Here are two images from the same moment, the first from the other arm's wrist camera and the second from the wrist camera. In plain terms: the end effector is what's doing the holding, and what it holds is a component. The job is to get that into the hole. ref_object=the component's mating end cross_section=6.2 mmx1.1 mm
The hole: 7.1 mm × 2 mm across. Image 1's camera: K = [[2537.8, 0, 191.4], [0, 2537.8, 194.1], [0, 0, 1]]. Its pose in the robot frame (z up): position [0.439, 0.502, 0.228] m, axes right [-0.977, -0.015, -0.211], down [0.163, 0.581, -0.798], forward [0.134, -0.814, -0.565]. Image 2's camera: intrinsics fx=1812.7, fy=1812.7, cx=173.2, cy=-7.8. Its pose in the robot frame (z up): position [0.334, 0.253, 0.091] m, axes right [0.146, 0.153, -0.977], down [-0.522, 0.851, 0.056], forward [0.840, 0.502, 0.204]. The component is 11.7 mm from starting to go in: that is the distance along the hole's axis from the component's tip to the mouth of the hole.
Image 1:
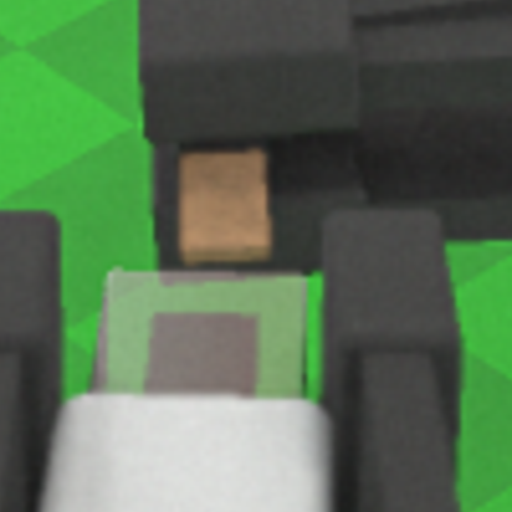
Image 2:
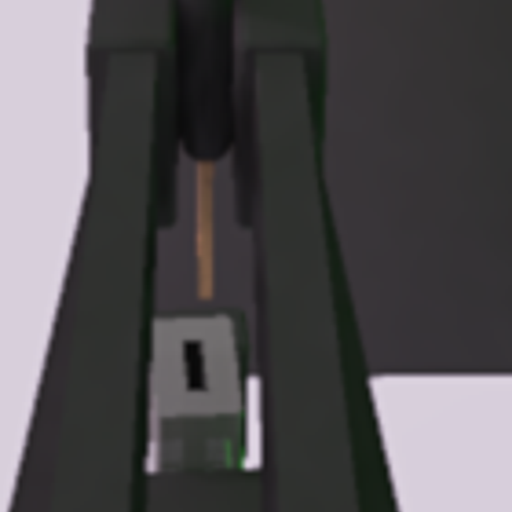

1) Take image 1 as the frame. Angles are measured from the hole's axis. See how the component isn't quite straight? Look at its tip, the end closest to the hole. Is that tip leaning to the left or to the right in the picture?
Right
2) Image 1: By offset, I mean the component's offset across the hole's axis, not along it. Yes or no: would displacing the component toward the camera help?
Yes
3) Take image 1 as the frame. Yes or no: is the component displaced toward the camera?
No
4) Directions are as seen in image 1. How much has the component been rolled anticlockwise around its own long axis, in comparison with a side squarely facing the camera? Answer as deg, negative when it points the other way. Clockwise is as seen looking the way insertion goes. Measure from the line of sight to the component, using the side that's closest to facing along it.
0
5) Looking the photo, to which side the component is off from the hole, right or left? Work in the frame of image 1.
Right
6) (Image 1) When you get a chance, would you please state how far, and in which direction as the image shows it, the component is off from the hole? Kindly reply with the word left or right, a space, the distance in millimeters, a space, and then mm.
right 1.0 mm
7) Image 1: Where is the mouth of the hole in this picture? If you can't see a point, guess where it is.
(206, 325)
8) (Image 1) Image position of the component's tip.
(226, 254)
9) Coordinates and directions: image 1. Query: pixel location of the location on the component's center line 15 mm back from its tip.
(221, 160)
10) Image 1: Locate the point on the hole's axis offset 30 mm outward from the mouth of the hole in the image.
(222, 130)
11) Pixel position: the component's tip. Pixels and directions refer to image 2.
(205, 277)
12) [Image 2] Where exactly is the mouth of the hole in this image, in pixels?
(194, 365)
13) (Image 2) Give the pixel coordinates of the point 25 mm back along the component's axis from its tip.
(206, 43)
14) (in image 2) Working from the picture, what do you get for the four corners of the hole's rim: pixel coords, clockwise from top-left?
(181, 340), (202, 339), (207, 390), (186, 391)
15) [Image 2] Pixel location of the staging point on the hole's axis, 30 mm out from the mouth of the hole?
(195, 110)
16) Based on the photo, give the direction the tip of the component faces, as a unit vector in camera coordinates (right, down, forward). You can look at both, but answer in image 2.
[0.01, 0.88, 0.48]
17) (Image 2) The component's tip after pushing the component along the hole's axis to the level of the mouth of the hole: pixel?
(204, 371)
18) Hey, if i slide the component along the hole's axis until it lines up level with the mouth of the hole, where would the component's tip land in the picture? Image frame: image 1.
(220, 337)
